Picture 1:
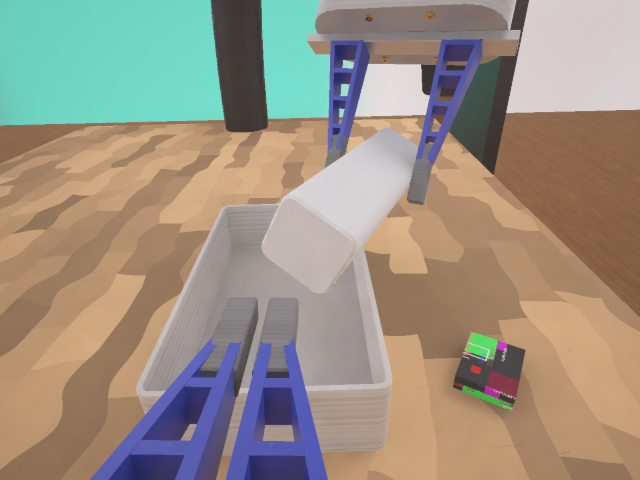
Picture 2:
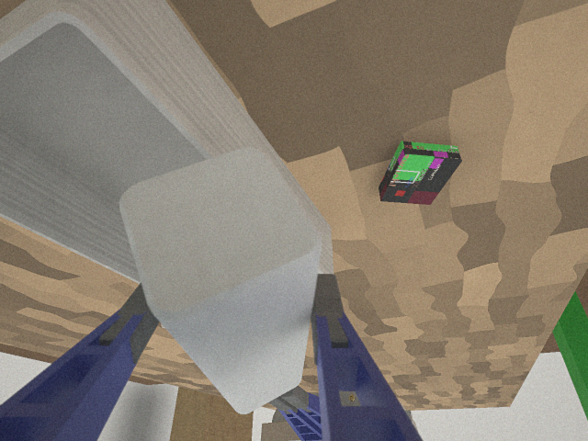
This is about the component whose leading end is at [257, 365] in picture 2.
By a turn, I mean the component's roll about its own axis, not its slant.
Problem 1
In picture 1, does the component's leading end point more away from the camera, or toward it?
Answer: toward
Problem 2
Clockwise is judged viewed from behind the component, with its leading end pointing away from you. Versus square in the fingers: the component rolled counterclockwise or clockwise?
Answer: counterclockwise
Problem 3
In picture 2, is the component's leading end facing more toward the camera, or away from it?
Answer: away
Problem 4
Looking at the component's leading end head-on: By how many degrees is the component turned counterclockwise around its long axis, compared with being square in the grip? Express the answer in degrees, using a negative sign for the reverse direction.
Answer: -27.6
